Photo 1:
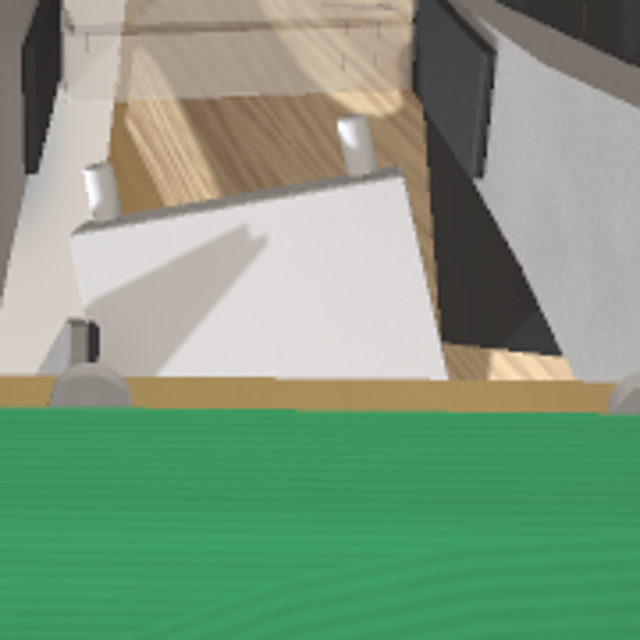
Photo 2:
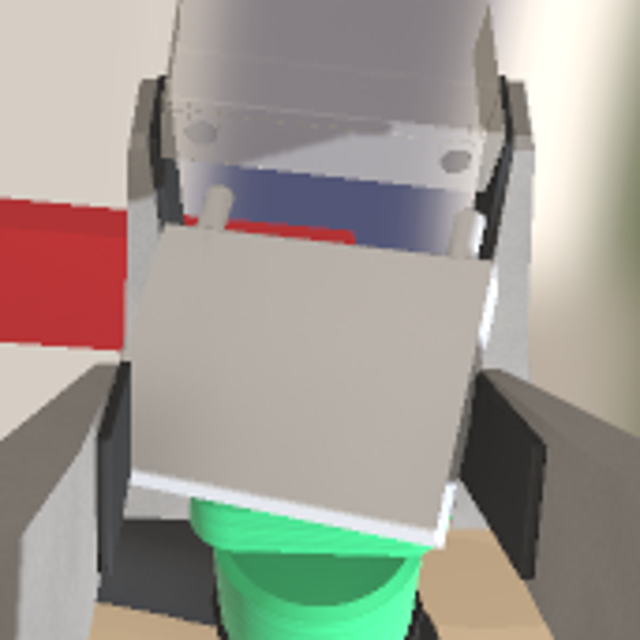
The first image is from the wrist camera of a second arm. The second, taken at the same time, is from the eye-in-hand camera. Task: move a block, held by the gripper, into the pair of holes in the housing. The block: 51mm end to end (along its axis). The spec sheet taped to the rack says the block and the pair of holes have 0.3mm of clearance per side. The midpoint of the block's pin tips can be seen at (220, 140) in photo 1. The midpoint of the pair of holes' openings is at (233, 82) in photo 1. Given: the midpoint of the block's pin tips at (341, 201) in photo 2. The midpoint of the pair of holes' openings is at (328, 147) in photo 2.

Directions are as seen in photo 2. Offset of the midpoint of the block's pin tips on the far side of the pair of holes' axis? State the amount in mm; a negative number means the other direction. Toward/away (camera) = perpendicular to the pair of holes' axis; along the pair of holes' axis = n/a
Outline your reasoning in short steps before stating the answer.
Photo 2: leading end at (341, 201), pair of holes at (328, 147)
Photo 1: leading end at (220, 140), pair of holes at (233, 82)
Let g be the gap along the axis, d the offset away from photo 2's camera, and s the offset to the right in photo 2
s ≈ 2.1 mm
In photo 2 it looks 8.5 mm out along the axis: 0.68 g + 0.74 d - 0.01 s = 8.5
In photo 1 it looks 9.2 mm out along the axis: 0.95 g + 0.32 d + 0.02 s = 9.2
Solving: g = 8.3 mm, d = 3.8 mm
Final answer: 3.8
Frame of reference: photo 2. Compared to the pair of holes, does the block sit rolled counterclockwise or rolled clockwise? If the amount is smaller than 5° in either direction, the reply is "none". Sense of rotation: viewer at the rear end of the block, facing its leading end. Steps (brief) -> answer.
Across its leading end, its midline runs from (209, 188) to (485, 216)
Matched to the pair of holes, that would run from (203, 165) to (481, 238)
So it's rolled about 18° counterclockwise
Final answer: counterclockwise
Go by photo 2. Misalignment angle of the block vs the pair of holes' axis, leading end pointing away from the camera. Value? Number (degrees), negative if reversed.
-16
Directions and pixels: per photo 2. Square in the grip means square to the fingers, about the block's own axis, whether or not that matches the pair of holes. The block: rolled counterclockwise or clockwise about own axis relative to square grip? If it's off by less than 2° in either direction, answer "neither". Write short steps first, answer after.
Across its leading end, its midline runs from (209, 188) to (485, 216)
Square in the fingers, that would run from (203, 166) to (481, 237)
So it's rolled about 18° counterclockwise
Final answer: counterclockwise
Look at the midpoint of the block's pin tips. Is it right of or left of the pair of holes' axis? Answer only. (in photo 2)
right
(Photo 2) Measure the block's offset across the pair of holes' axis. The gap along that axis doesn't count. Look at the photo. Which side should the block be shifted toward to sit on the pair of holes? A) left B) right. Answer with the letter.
A
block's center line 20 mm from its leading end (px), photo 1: (247, 265)
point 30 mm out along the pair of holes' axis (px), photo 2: (325, 290)
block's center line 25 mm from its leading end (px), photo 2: (303, 344)
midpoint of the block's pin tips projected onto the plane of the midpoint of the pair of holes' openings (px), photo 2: (341, 165)
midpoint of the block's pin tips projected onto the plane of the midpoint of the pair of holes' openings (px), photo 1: (221, 90)
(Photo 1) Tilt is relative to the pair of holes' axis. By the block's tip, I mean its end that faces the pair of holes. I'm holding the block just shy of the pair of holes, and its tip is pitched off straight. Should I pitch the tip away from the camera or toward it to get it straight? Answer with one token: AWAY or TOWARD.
TOWARD
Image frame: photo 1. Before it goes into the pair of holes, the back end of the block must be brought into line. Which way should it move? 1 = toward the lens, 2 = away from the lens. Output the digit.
2
